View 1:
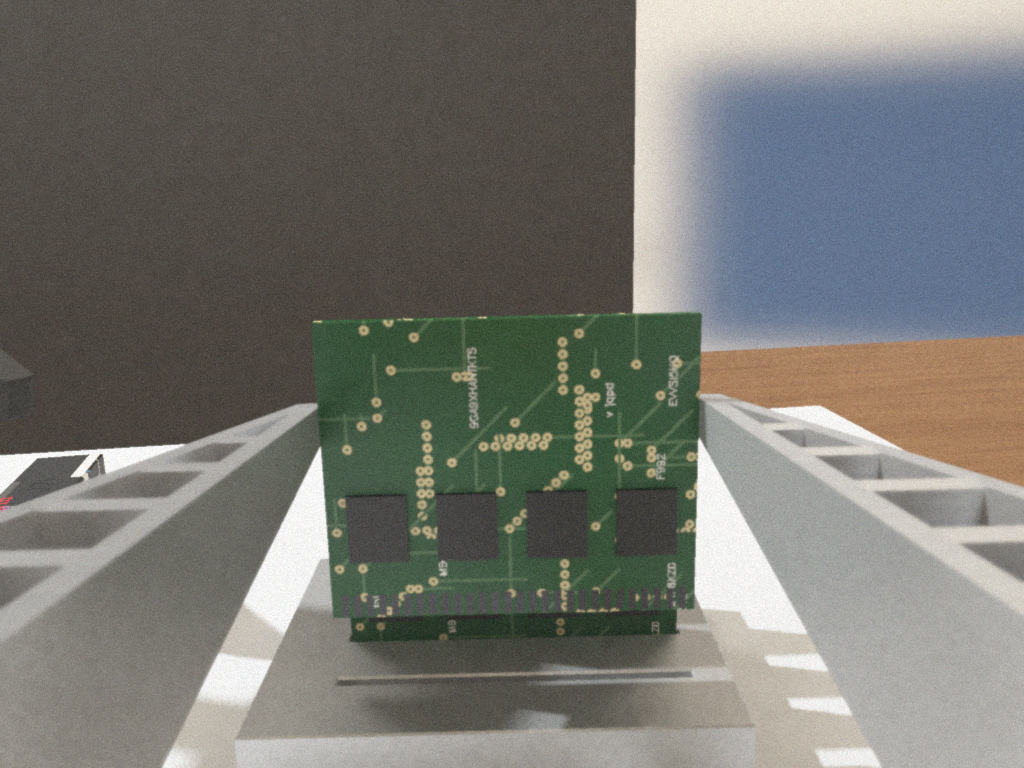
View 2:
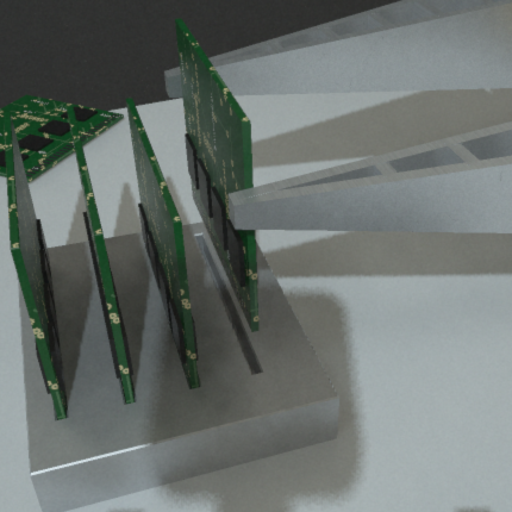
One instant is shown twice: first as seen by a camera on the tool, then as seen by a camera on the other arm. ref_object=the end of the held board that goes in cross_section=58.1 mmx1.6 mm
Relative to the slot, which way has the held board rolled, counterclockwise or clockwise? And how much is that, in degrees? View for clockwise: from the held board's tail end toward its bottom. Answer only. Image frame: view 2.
0°

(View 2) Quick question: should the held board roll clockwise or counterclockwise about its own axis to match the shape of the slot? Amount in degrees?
0°

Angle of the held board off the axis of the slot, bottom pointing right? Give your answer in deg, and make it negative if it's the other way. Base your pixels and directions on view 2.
0
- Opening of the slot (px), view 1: (515, 677)
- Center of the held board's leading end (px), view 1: (513, 611)
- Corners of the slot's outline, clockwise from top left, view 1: (341, 677), (688, 669), (691, 676), (339, 684)
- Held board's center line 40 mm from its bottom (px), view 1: (508, 370)
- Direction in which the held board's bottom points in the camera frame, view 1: [0.02, 0.97, 0.23]
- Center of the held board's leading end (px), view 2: (221, 257)
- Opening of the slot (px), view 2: (224, 295)
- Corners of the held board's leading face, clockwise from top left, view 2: (193, 200), (199, 199), (258, 328), (250, 330)
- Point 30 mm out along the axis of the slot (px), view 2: (217, 191)
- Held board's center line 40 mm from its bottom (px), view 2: (210, 100)
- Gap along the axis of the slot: 1.2 cm
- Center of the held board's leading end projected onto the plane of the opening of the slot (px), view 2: (224, 295)
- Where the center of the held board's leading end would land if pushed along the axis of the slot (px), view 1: (515, 676)

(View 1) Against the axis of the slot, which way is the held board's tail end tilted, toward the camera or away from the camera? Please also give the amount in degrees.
0°
